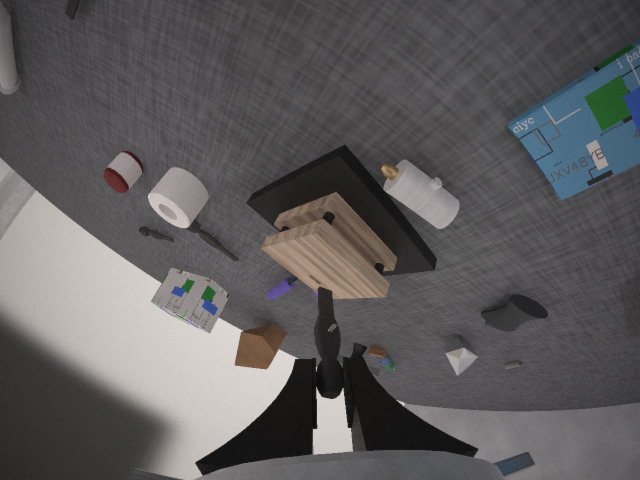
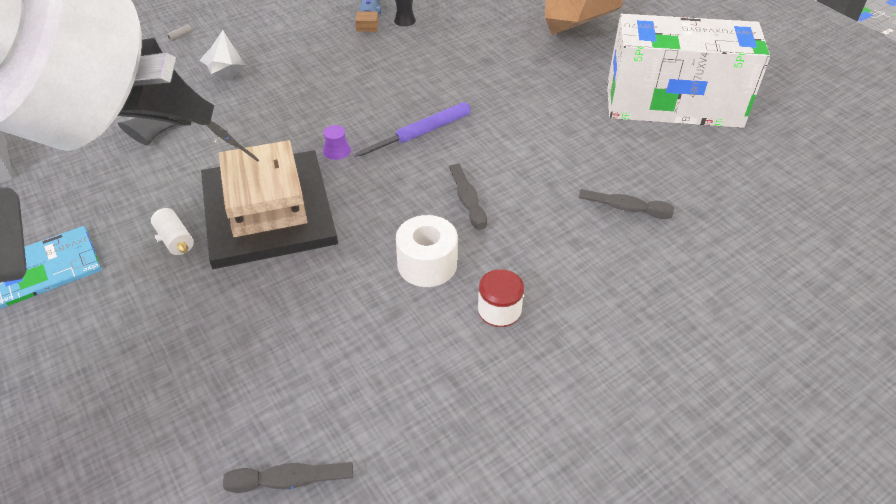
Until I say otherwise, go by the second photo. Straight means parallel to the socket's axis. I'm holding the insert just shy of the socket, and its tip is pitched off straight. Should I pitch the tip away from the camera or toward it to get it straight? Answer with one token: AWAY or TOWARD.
TOWARD
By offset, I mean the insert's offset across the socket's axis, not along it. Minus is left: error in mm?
-10.7 mm
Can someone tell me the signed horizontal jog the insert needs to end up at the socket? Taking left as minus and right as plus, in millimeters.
+10.7 mm
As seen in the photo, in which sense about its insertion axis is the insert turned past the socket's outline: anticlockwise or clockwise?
anticlockwise
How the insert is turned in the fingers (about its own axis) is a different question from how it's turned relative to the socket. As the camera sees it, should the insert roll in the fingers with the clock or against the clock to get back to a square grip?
against the clock
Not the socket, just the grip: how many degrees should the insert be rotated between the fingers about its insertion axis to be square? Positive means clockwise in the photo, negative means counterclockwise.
-27.5°
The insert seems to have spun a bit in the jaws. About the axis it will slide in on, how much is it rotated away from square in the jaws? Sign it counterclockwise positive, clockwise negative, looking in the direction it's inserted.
-27.5°
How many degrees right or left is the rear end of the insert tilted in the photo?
32.9° left.
